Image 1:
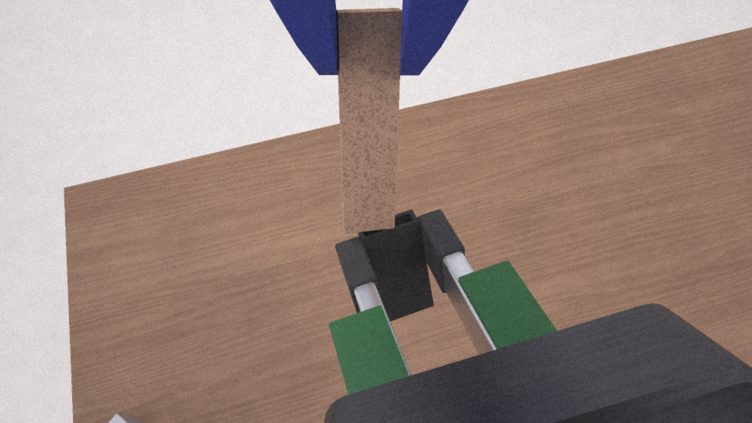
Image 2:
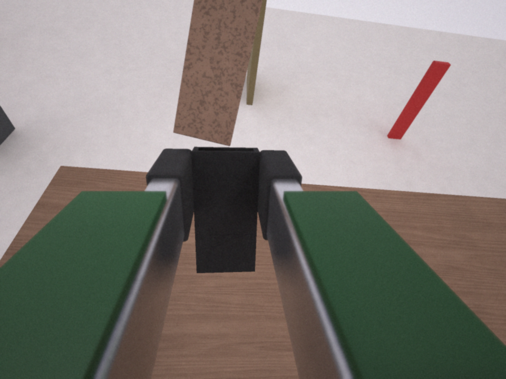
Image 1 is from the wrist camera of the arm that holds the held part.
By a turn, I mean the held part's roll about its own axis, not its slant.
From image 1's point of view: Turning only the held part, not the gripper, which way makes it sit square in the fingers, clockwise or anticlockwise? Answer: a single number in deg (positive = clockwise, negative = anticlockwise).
+11
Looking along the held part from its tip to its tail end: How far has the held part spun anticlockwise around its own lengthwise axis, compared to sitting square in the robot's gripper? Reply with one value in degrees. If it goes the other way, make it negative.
-11
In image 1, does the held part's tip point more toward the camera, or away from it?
away
